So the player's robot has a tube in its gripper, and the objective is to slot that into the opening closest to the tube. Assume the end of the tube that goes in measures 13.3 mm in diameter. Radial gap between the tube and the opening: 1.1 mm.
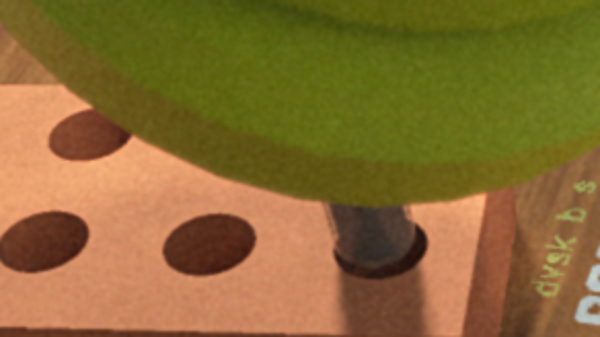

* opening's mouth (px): (380, 246)
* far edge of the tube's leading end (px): (370, 212)
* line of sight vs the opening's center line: 50°
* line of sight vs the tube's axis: 42°
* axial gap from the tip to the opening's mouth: 1.0 mm
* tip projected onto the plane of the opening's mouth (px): (376, 244)
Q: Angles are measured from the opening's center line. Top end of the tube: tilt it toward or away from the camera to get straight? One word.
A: away
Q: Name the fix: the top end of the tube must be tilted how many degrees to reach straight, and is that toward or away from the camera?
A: 8 degrees away from the camera
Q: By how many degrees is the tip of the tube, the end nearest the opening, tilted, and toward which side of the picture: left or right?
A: 3° to the right
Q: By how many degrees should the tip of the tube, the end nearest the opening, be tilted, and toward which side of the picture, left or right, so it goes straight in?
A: 3° to the left
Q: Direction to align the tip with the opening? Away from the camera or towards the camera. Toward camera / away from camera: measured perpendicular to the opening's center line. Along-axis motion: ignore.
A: towards
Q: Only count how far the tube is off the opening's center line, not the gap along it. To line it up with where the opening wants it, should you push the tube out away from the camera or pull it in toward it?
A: Pull in
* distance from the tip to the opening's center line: 1.0 mm
